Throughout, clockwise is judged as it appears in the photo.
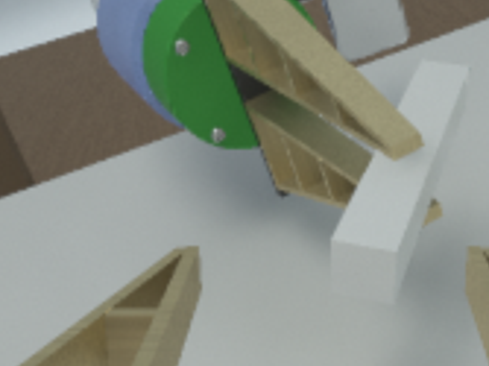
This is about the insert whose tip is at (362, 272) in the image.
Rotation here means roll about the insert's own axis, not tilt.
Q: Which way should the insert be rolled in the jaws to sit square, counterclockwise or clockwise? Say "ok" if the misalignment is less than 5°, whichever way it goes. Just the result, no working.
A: counterclockwise
